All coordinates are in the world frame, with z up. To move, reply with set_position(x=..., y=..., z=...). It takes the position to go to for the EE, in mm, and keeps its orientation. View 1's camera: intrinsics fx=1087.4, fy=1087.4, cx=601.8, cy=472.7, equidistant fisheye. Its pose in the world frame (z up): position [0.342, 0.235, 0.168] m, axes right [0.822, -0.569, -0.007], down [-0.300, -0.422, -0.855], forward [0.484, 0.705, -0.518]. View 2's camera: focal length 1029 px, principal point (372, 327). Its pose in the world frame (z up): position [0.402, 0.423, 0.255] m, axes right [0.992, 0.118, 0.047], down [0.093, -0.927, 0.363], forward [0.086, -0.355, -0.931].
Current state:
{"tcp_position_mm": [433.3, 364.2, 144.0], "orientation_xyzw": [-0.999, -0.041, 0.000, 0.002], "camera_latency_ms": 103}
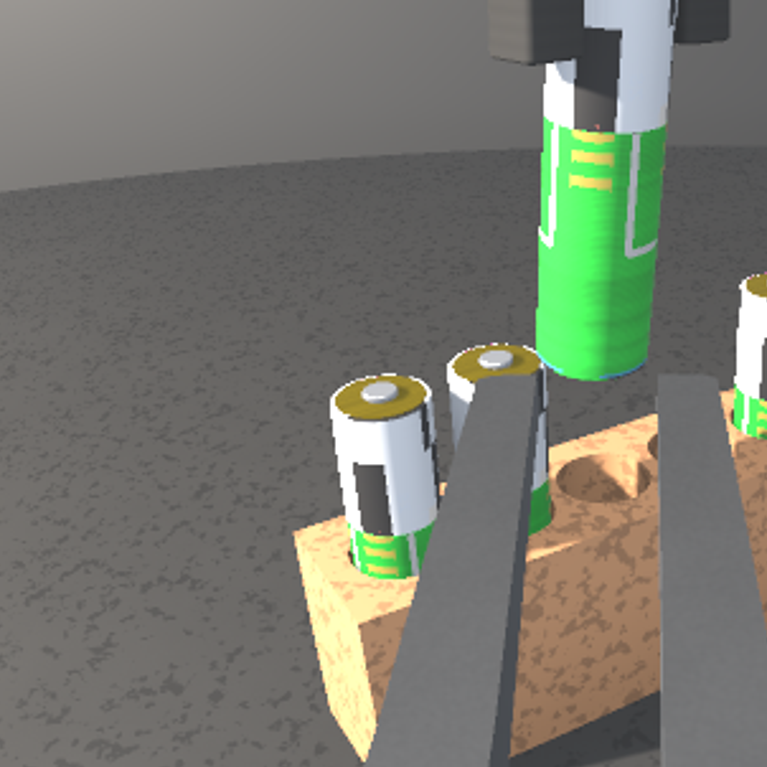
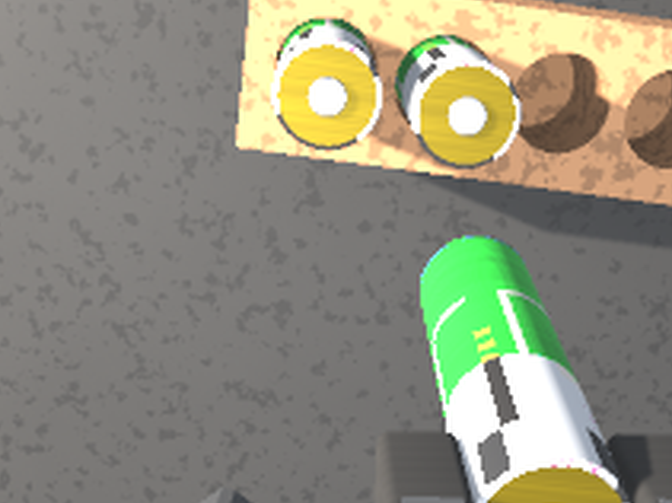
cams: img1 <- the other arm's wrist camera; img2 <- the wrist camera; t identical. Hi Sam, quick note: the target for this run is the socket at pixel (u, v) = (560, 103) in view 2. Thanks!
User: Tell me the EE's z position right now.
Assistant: 144.0 mm

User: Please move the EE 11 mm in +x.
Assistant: set_position(x=444.3, y=364.2, z=144.0)

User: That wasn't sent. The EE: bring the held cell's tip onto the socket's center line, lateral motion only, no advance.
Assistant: set_position(x=453.0, y=389.8, z=144.0)
